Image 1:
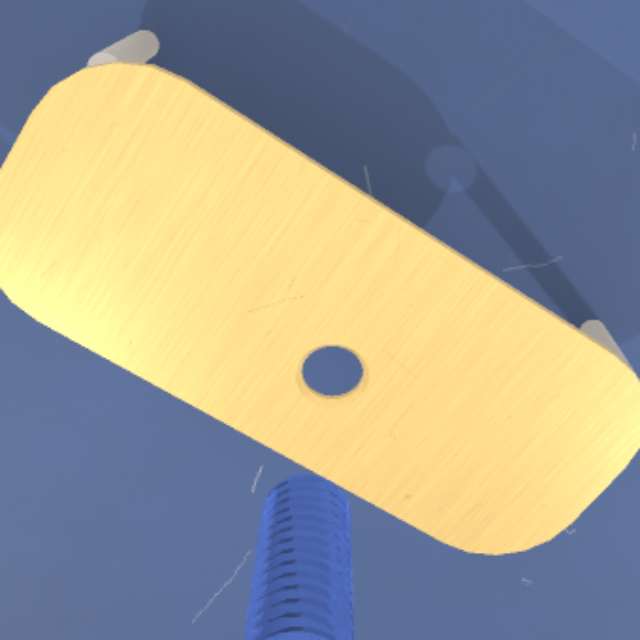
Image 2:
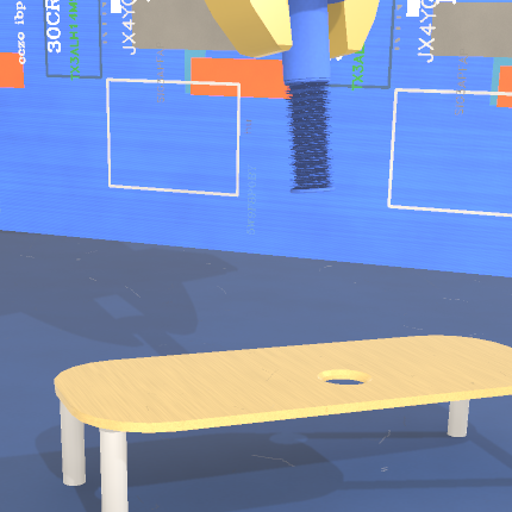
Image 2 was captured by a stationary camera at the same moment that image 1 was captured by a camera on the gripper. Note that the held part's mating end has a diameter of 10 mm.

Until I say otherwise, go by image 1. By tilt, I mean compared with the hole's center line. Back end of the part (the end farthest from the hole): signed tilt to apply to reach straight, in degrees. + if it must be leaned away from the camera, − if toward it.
6°
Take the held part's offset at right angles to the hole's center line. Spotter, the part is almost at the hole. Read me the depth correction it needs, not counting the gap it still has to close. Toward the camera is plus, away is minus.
-8.4 mm
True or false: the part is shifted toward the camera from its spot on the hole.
True
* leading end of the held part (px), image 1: (306, 510)
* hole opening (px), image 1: (332, 376)
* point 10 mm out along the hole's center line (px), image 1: (331, 413)
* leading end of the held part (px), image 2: (312, 191)
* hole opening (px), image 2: (344, 376)
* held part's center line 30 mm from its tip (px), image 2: (305, 40)
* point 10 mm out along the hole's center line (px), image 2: (347, 332)
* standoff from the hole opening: 39.5 mm
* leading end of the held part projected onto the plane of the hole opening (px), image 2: (305, 372)
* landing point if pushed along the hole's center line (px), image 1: (315, 330)
